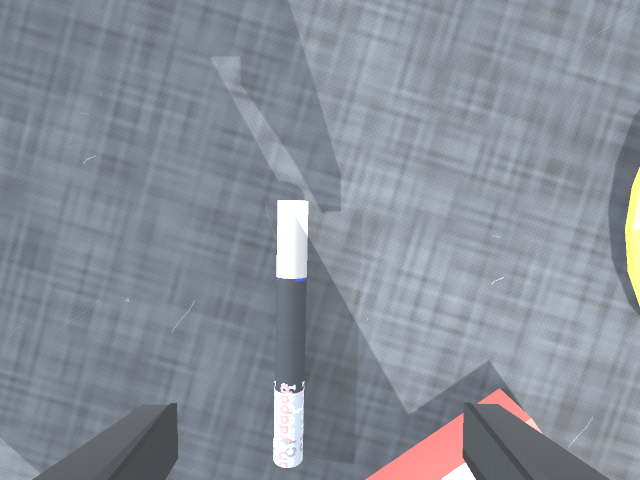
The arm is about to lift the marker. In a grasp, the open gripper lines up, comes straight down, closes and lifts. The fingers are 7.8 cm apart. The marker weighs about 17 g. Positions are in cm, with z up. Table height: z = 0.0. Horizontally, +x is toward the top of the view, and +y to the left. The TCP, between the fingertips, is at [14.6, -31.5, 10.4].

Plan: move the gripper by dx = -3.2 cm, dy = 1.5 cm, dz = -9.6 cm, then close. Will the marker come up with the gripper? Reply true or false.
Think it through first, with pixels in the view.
Open fingertips: [219, 386] and [363, 386]
Their height above the table: 0.8 cm
Way in: clear.
The fingers overlap it by 0.8 cm from their tips.
Width at the pads: 1.5 cm
Once gripped, the pads press on it about 5° from head-on.
Weight: about 17 g
Center of mass: [290, 331], 3.0 cm horizontally from the middle of where it's gripped
The pads can hold that.
Answer: true

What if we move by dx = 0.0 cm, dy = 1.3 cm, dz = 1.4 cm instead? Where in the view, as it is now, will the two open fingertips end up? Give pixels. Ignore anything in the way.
[99, 464] and [430, 464]

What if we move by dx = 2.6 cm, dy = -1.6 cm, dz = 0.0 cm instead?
[236, 335] and [524, 334]

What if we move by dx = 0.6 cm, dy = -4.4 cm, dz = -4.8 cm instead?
[333, 347] and [526, 347]

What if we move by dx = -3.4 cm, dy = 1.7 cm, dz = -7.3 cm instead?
[202, 412] and [365, 411]
